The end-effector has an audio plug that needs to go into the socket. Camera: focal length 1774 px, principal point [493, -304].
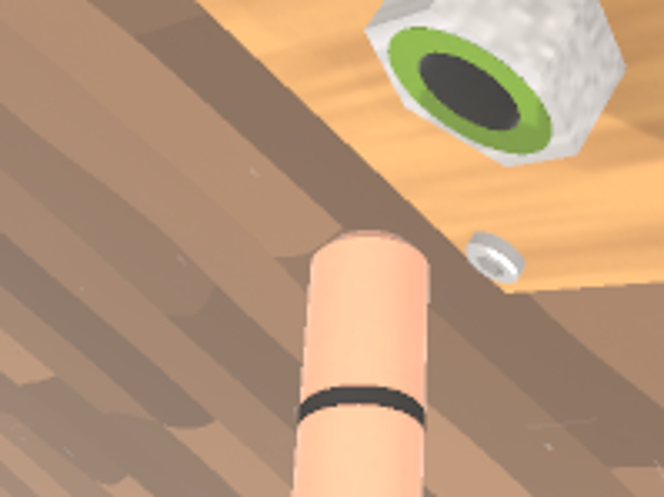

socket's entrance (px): [468, 91]
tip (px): [370, 251]
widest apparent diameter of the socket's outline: 118 px
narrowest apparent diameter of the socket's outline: 52 px
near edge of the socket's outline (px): [483, 68]
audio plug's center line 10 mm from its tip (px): [360, 433]
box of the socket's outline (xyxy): [418, 51, 520, 130]
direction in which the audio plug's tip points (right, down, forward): [0.00, -0.68, 0.73]
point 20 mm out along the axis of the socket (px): [269, 405]
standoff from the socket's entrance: 9 mm
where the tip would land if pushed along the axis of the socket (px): [457, 115]
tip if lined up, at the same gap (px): [380, 230]
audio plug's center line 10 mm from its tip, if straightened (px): [268, 413]

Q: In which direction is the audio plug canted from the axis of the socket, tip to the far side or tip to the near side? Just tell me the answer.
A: far side

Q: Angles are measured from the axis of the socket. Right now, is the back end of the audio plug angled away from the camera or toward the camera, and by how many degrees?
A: Toward the camera, 13 degrees

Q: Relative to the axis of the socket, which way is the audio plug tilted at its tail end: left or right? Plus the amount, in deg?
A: 26° right

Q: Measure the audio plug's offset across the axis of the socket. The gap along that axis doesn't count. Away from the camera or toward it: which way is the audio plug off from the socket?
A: away

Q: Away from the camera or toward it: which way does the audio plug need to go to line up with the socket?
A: toward
